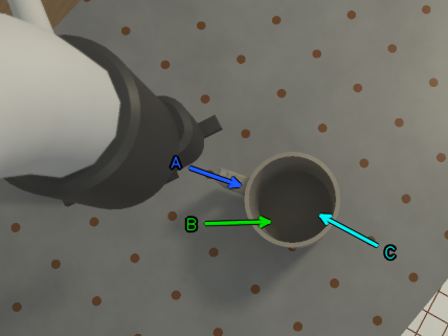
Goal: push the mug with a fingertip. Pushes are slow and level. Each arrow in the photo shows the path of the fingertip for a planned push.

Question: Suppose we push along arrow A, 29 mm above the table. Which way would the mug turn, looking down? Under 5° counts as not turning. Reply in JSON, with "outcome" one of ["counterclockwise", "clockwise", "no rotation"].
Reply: {"outcome": "no rotation"}
